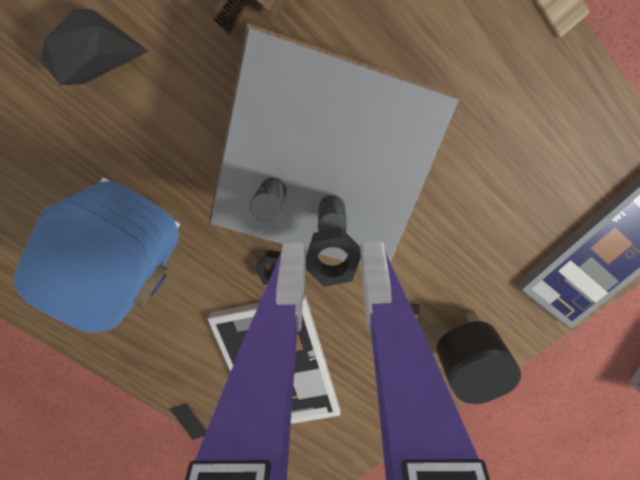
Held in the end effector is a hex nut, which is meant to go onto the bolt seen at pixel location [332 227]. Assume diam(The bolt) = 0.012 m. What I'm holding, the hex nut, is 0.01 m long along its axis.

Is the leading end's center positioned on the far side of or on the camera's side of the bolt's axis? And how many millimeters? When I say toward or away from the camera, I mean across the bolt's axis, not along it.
Far side, 10.1 mm
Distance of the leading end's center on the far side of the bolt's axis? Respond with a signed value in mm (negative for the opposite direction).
10.1
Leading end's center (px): (332, 251)
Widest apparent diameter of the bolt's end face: 29 px
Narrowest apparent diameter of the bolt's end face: 27 px
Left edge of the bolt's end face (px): (317, 227)
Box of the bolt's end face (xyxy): [317, 213, 346, 241]
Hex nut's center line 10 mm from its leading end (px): (332, 262)
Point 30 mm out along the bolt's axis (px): (332, 262)
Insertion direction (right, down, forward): [0.01, -0.41, 0.91]
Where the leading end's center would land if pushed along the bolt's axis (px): (332, 250)
